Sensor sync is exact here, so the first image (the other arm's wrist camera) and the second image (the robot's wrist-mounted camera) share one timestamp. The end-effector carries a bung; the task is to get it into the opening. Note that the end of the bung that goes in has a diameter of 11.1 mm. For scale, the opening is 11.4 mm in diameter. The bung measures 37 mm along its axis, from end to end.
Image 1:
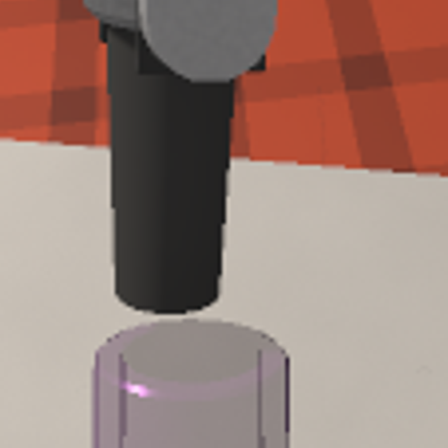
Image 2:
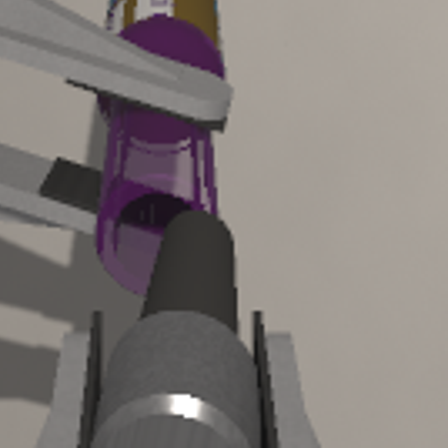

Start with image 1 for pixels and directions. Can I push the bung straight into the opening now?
No. Swing the bung's rear end 5 deg further from the camera, pivoting on its tip. Shift the bung 2 mm to the right and 5 mm nearer to the camera. Then push it straight in.

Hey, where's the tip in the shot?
(167, 290)

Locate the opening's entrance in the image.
(191, 353)

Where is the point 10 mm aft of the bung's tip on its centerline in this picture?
(169, 171)

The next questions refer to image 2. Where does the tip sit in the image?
(197, 246)

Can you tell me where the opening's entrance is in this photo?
(157, 237)

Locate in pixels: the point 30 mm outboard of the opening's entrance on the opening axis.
(153, 414)

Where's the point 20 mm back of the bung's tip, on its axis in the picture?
(185, 357)

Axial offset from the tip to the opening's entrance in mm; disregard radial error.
3 mm

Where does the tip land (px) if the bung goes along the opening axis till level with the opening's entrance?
(197, 230)

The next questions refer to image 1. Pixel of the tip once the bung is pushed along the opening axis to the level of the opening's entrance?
(167, 331)
